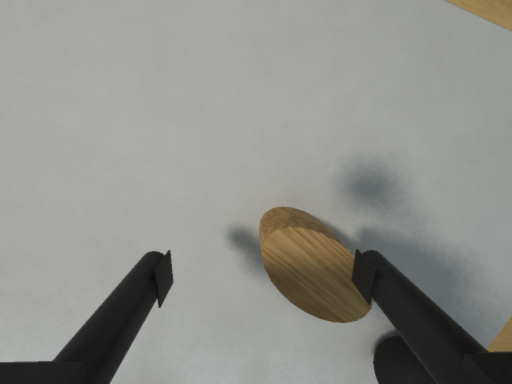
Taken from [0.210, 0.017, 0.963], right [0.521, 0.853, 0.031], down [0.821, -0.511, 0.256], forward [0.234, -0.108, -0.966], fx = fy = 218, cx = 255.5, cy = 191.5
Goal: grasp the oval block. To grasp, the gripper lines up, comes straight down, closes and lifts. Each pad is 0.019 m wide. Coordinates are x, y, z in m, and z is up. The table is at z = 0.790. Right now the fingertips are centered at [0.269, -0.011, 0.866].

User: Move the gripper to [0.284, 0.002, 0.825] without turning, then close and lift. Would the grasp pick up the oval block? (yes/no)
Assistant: no

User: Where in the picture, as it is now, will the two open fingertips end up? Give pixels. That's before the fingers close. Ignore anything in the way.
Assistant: [221, 239] and [352, 238]

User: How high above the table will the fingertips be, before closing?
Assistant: 0.035 m
